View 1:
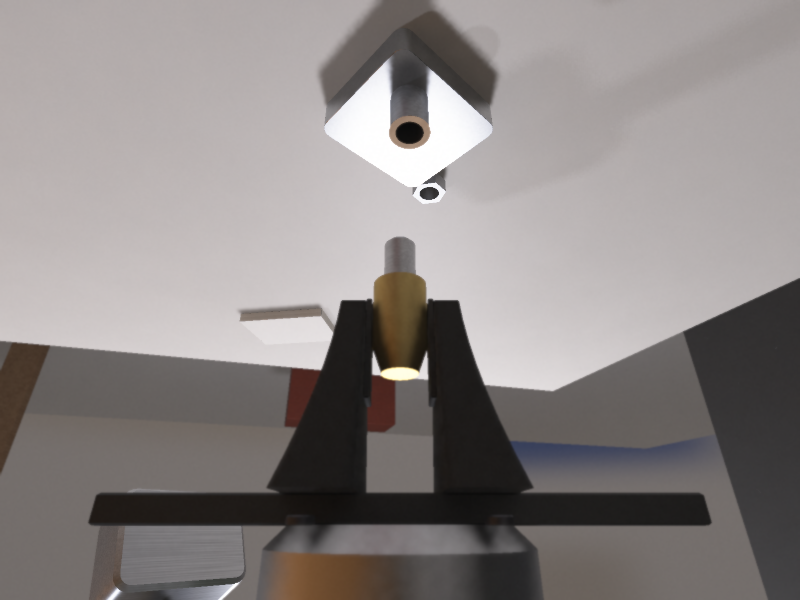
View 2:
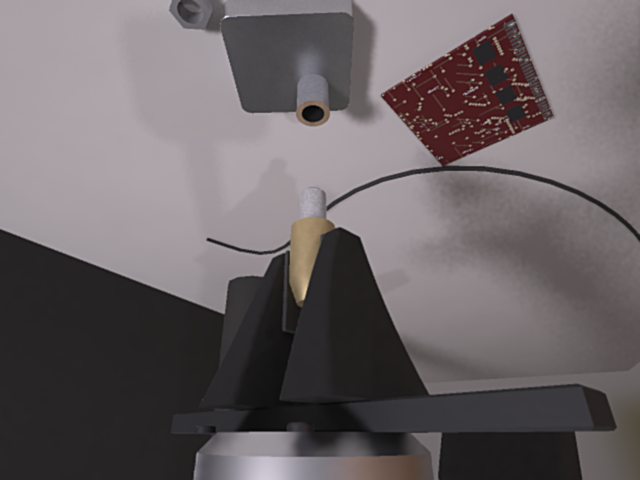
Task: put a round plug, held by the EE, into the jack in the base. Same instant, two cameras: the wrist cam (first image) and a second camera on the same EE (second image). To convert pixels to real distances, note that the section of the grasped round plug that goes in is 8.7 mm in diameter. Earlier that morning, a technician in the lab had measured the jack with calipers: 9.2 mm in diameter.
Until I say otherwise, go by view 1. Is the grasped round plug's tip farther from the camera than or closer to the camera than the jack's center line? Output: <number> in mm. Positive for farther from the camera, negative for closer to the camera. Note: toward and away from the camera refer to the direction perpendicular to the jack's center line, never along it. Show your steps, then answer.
View 1: tip at [400, 242], jack at [409, 133]
View 2: tip at [313, 192], jack at [313, 113]
Let g be the gap along the axis, d the offset away from view 1's camera, and s the offset to the right in view 1
s ≈ -3.1 mm
In view 1 it looks 29.2 mm out along the axis: 0.67 g + 0.74 d + 0.01 s = 29.2
In view 2 it looks 25.0 mm out along the axis: 0.69 g - 0.5 d + 0.52 s = 25.0
Solving: g = 40.6 mm, d = 2.8 mm
Final answer: 2.8
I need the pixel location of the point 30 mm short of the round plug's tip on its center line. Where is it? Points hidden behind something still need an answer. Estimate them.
[400, 340]
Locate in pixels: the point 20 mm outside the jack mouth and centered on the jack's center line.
[410, 180]
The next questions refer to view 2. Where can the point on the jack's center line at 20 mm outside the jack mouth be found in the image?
[312, 153]
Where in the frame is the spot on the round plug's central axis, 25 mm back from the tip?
[313, 259]
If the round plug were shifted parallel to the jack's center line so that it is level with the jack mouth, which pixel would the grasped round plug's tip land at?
[313, 105]
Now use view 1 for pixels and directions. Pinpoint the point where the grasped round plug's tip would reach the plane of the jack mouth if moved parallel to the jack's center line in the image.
[400, 140]
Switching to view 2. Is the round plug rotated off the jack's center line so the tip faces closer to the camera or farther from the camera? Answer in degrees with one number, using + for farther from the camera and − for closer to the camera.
0
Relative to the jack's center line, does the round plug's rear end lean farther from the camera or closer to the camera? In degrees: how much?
0°
